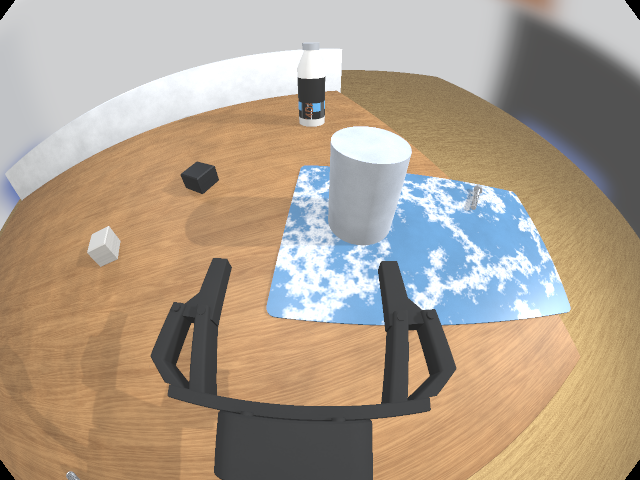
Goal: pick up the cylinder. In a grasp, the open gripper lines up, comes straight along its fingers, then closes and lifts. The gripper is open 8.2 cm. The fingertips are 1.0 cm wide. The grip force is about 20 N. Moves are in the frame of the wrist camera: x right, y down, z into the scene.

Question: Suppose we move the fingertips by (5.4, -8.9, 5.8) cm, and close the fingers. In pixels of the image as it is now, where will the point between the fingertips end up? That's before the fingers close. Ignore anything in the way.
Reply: (374, 148)

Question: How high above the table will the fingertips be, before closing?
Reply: 9.5 cm

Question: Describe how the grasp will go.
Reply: It's held firmly, and lifts cleanly.

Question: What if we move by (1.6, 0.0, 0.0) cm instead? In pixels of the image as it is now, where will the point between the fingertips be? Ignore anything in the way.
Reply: (332, 265)

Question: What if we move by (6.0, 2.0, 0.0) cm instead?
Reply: (410, 298)

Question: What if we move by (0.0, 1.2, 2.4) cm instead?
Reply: (305, 280)

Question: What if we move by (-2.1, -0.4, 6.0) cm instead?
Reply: (281, 252)

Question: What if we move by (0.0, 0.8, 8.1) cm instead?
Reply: (309, 264)

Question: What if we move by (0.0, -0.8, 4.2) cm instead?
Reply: (306, 247)

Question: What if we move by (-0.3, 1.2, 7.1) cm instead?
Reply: (305, 271)
